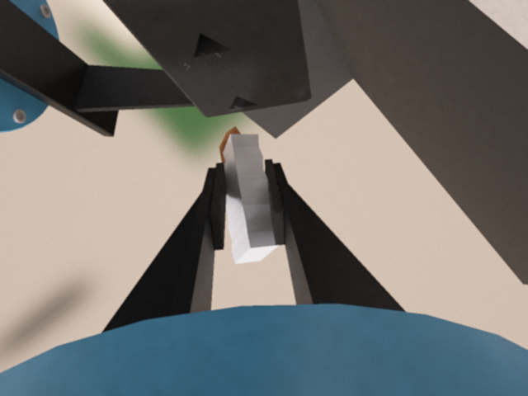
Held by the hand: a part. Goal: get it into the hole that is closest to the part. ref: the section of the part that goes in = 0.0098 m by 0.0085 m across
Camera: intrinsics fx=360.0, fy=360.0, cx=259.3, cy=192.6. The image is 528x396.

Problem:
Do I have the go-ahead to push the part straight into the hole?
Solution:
No. Tilt the part's rear end 5 deg left and 9 deg farther from the camera, pivoting on its leading end. Roll it 29 deg counterclockwise, as seen from its rear end. Move the part 3 mm right and 4 mm farther from the camera. Then push it straight in.
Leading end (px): (233, 130)
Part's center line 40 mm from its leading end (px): (255, 251)
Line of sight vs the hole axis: 64 deg
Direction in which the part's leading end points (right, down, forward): [-0.18, -0.92, 0.36]
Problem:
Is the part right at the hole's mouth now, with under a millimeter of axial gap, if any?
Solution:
No
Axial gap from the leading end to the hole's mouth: 11 mm
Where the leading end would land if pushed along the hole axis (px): (231, 99)
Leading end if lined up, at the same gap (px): (243, 133)
